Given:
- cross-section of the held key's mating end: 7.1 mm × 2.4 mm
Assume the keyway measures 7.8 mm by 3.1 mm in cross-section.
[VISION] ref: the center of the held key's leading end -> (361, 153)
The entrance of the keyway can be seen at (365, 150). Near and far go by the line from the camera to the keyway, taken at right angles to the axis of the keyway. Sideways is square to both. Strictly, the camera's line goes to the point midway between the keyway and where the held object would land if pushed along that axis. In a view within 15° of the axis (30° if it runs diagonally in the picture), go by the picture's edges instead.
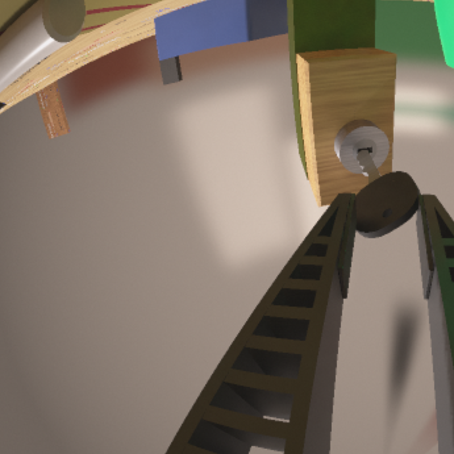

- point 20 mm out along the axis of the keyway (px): (379, 168)
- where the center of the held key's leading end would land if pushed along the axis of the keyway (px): (361, 152)
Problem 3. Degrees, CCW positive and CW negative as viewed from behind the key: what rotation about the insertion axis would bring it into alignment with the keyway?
-30°
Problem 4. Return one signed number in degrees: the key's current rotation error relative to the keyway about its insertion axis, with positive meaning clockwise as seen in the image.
-30
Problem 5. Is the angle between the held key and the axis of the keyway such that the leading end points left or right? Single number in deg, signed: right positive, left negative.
+6
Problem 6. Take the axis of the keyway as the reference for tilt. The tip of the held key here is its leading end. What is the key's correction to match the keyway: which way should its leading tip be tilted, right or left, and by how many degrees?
Left, 6 degrees
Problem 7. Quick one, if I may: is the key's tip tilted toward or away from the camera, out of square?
Away
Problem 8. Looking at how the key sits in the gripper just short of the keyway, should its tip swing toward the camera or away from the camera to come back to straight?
Its tip should swing 4° toward the camera.
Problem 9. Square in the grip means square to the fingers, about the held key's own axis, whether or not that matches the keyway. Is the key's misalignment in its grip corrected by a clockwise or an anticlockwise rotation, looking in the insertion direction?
Clockwise
